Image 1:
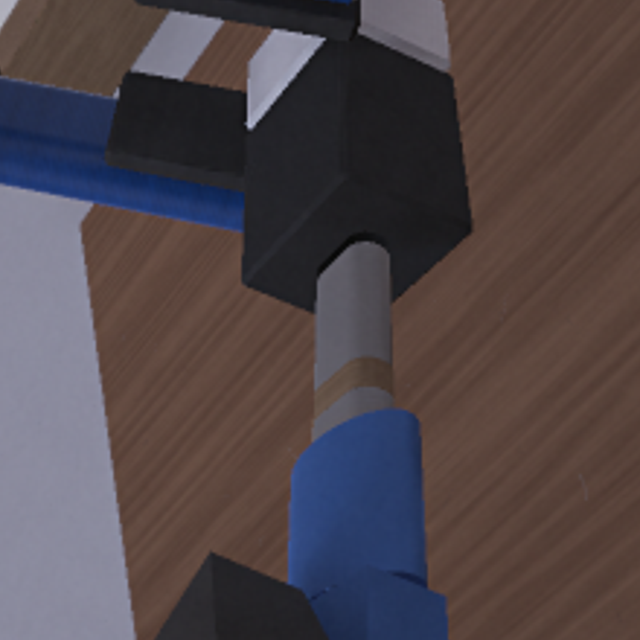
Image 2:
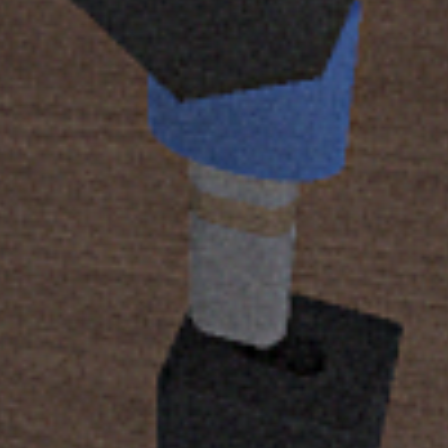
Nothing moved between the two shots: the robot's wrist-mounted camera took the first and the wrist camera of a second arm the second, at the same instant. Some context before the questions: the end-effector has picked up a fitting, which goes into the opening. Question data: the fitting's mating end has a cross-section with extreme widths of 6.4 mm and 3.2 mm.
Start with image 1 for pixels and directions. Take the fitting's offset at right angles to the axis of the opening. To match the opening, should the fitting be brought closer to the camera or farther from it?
Farther
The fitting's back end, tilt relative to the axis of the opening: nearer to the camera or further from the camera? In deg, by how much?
Nearer, 1 degree
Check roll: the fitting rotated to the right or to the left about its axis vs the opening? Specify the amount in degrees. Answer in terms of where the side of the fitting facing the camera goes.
0 degrees
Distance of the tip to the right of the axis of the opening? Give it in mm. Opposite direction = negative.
0.0
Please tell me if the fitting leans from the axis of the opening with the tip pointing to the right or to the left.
Right
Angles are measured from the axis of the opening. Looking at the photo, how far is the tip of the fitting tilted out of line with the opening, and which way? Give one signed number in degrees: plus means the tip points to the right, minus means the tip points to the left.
2°
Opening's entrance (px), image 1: (352, 260)
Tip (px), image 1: (352, 269)
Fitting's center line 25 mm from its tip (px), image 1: (353, 579)
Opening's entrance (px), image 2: (282, 350)
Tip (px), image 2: (238, 322)
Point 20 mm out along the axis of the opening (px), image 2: (303, 125)
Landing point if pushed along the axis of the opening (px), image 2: (236, 360)
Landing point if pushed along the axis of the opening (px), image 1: (350, 230)
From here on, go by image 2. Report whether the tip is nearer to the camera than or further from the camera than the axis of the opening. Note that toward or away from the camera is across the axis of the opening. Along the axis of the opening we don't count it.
Nearer
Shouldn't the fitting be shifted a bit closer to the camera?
No
